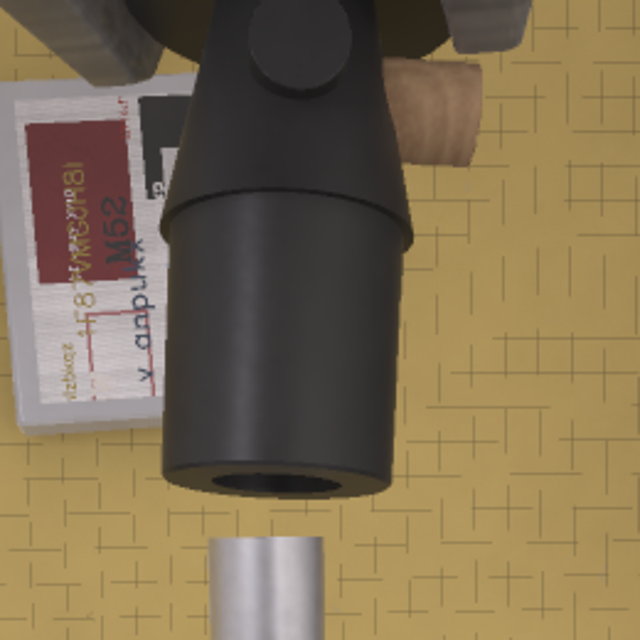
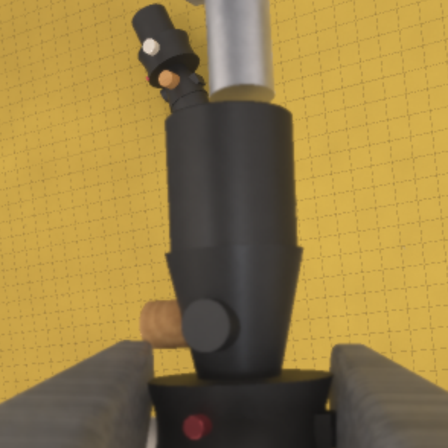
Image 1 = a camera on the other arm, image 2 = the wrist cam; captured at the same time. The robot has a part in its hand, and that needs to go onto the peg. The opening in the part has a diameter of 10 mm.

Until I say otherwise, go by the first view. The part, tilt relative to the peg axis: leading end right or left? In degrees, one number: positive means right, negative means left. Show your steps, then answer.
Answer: Leading end at [276, 483]
30 mm back along its center line: [292, 80]
If it were straight, that would be at [270, 61]
The difference has a component of 22.2 px right
At about 13.55 px/mm, that's 22.2 / 13.55 = 1.6 mm
Its rear end leans asin(1.6 / 30) = 3° that way, so its leading end points left
Final answer: -3
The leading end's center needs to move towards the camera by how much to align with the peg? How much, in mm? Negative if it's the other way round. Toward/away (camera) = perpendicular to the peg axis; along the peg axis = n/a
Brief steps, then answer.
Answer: The first view: leading end at [276, 483], peg at [266, 537]
The second view: leading end at [228, 118], peg at [242, 97]
Let g be the gap along the axis, d the offset away from the first view's camera, and s the offset to the right in the first view
s ≈ 0.9 mm
In the first view it looks 4.0 mm out along the axis: 1.0 g = 4.0
In the second view it looks -2.1 mm across the axis (right is positive): 0.36 d - 0.93 s = -2.1
Solving: g = 4.0 mm, d = -3.5 mm
Final answer: -3.5
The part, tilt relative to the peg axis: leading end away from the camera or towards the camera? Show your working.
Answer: If it were straight, the part would be seen about 92° from end-on
It's seen about 98° from end-on
Its rear end leans 98 - 92 = 6° away from the camera, so its leading end points towards the camera
Final answer: Towards
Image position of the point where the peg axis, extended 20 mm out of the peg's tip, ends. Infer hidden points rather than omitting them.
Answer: [262, 274]
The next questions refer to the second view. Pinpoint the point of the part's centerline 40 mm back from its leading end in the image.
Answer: [240, 406]
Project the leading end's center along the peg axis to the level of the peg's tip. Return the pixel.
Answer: [226, 90]
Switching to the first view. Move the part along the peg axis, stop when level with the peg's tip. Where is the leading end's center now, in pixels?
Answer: [277, 537]
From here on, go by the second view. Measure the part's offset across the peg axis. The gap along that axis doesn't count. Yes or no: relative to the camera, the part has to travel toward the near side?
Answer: No
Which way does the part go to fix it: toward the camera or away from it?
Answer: Away from the camera, 2.9 mm.
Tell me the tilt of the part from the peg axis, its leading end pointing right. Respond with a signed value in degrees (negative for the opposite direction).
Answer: 1
